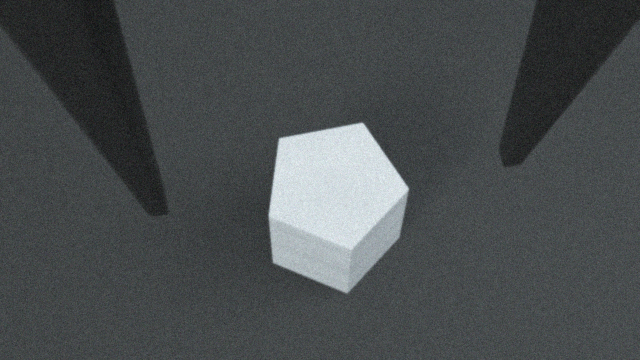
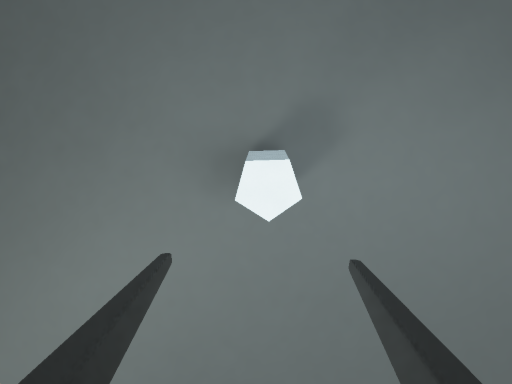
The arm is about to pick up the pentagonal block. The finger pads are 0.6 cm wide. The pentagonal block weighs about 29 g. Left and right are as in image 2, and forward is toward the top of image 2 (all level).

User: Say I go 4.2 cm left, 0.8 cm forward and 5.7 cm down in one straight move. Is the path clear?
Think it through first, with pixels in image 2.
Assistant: Path of the gripper's tip: (259, 261) to (196, 196)
Height above the table: 7.3 cm to 1.6 cm
After 5.2 cm, a finger hits the pentagonal block at (273, 208).
Answer: No
